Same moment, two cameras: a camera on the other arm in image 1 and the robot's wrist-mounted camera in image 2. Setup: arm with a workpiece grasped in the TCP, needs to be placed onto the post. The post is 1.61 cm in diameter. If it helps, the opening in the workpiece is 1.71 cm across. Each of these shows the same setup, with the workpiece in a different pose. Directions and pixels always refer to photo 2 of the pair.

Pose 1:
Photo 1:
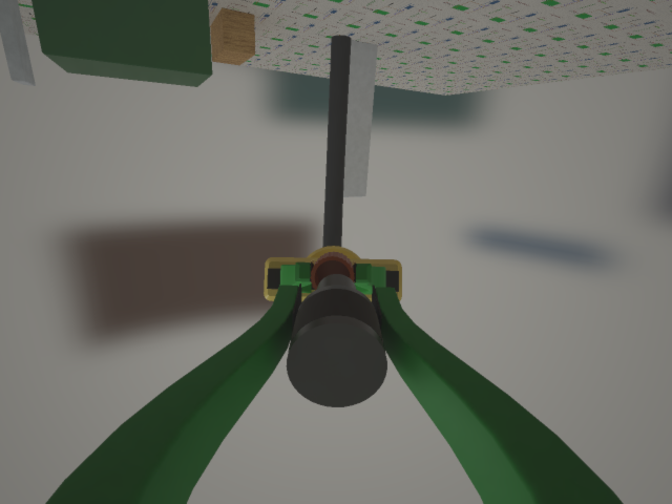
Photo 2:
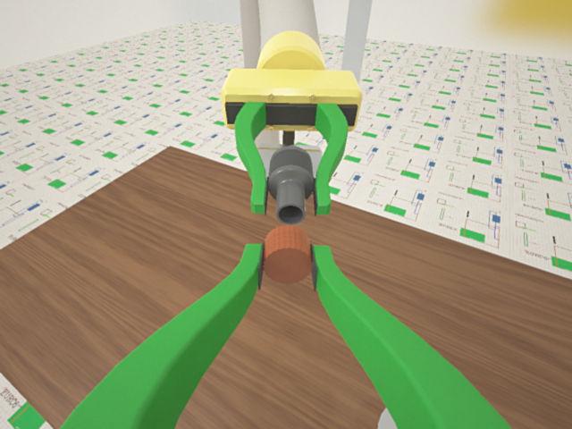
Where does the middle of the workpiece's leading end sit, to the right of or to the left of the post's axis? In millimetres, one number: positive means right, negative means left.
-1.8

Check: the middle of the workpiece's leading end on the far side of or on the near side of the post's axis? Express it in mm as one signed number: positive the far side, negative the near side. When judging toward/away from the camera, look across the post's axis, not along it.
-4.0
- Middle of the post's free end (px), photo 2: (290, 214)
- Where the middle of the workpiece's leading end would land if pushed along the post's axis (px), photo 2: (287, 209)
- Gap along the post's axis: 23.5 mm

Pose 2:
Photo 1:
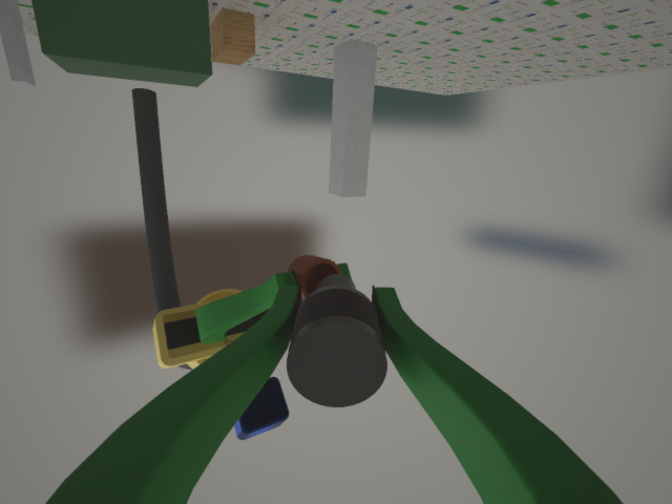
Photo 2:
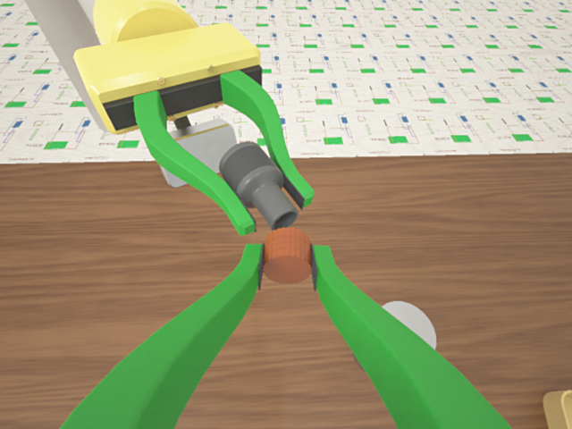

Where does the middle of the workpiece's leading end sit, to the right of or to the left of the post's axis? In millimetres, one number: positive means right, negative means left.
-5.2

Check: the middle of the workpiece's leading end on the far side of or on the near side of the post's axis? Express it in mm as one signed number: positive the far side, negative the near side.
-3.1
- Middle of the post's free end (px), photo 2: (285, 221)
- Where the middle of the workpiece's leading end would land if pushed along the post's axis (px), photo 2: (275, 225)
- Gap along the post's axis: 11.4 mm

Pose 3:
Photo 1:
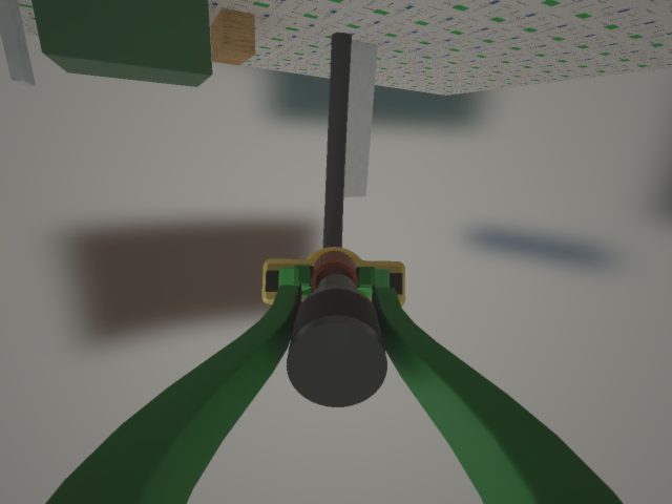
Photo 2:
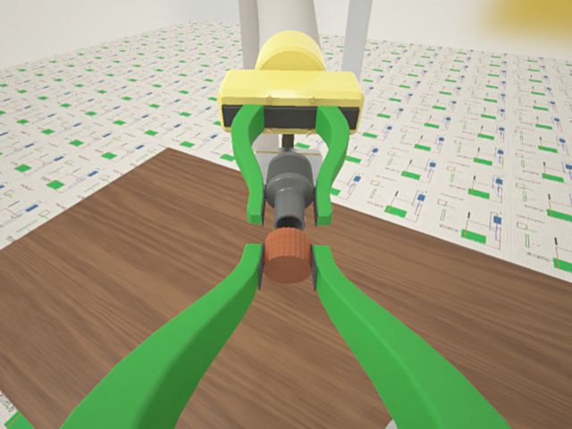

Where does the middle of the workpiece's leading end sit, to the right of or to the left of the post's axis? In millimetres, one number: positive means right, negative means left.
-0.8

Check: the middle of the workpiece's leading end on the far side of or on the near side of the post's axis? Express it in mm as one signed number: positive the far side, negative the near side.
-2.4
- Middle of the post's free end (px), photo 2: (289, 225)
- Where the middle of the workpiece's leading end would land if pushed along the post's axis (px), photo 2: (287, 222)
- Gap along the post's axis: 13.2 mm

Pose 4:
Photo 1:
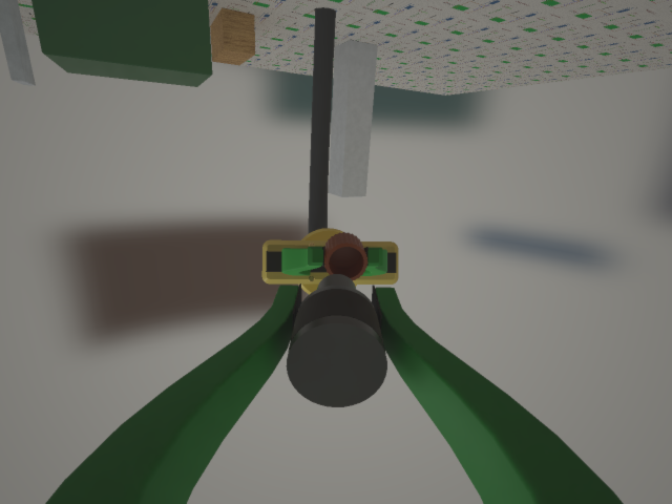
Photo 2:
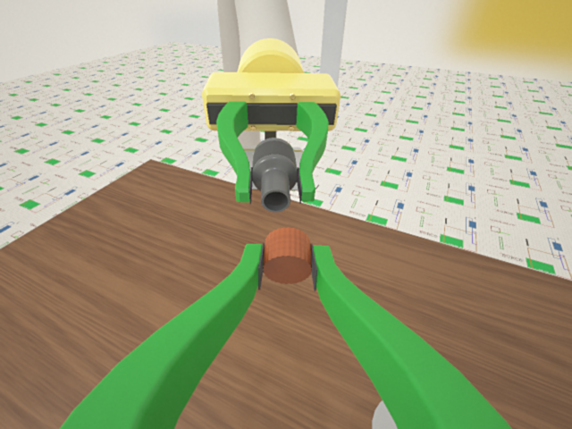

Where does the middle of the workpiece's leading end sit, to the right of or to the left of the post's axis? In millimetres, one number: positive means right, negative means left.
4.6

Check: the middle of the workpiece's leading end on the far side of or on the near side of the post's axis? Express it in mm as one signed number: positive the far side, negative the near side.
1.9
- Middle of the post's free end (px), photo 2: (275, 201)
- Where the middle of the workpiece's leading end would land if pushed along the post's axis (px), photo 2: (284, 203)
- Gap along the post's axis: 29.1 mm
